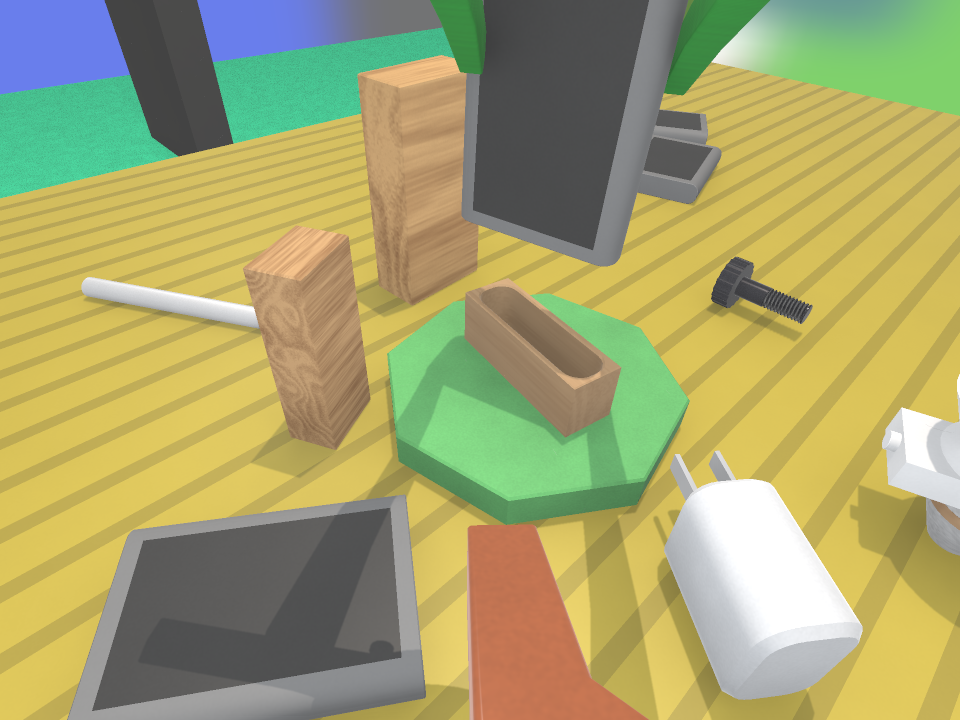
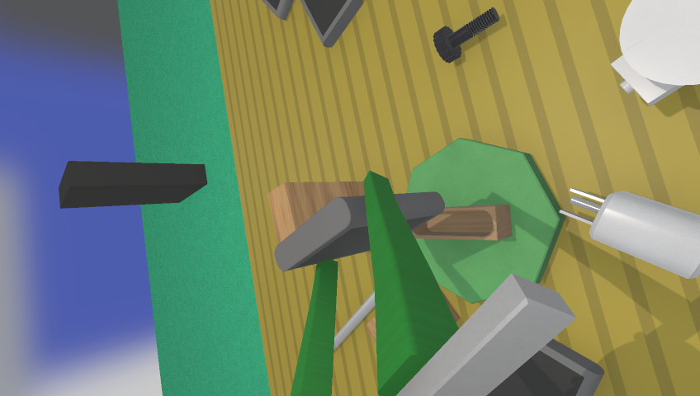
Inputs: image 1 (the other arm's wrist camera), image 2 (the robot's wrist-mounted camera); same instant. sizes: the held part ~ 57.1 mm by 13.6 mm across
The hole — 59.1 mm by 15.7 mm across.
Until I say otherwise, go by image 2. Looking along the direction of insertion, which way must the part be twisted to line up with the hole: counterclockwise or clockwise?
clockwise
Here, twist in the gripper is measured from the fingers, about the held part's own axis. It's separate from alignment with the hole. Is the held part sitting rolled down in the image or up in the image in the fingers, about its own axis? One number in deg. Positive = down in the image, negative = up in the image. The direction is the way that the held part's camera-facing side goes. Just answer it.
22
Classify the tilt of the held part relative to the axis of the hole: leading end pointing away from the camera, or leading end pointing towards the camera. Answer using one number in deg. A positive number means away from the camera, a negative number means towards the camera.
3
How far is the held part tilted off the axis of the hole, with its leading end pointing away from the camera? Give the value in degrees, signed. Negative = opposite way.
3
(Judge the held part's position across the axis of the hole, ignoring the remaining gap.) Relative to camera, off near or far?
Far
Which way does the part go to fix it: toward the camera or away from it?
Toward the camera, 10 mm.
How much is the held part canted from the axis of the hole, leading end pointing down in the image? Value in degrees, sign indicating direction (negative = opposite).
0
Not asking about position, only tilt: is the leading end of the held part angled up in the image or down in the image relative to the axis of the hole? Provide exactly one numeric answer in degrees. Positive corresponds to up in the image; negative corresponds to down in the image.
0
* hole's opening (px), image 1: (537, 326)
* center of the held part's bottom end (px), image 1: (537, 234)
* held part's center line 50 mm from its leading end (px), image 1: (560, 73)
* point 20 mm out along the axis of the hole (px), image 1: (543, 278)
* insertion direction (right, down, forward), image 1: [-0.03, 0.76, 0.65]
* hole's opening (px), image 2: (447, 223)
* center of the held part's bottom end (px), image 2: (406, 221)
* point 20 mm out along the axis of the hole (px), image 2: (430, 226)
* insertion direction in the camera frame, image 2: [0.71, -0.04, 0.70]
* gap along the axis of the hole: 30 mm
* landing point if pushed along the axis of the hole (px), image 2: (433, 217)
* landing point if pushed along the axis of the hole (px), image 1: (529, 308)
